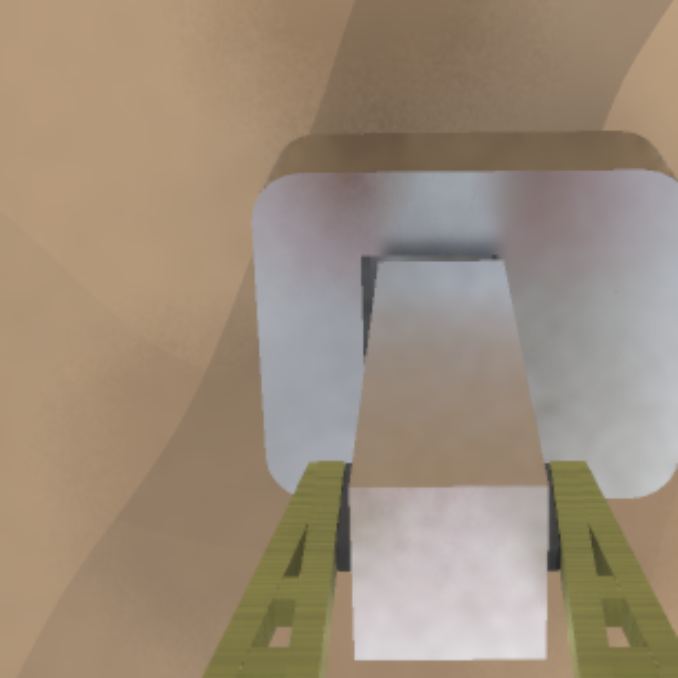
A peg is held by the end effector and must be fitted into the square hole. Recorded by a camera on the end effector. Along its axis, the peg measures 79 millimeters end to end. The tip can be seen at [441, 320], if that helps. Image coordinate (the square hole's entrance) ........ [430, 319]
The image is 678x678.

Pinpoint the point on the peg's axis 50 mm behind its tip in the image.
[445, 452]
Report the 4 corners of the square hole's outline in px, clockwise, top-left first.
[360, 256], [497, 255], [497, 380], [364, 380]
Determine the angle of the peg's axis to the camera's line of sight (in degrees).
21°
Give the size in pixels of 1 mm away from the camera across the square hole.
5.2
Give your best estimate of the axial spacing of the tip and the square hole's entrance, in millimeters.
5.5 mm
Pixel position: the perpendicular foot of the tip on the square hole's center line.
[429, 331]
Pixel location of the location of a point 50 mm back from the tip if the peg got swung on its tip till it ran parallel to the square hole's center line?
[441, 466]
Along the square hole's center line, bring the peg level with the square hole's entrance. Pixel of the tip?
[441, 308]
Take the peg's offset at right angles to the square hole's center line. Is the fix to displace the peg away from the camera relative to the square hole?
Yes
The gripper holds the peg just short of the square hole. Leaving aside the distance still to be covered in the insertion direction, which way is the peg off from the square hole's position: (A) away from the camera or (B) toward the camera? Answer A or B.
B
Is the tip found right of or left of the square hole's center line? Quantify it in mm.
Right, 2.0 mm
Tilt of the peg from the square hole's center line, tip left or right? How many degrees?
Left, 1°
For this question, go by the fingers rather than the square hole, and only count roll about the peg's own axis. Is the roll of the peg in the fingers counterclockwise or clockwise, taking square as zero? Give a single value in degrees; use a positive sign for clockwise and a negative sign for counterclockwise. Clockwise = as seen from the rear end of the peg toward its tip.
0
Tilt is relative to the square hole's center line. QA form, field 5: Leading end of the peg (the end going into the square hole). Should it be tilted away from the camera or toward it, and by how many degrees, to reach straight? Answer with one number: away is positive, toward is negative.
-2°
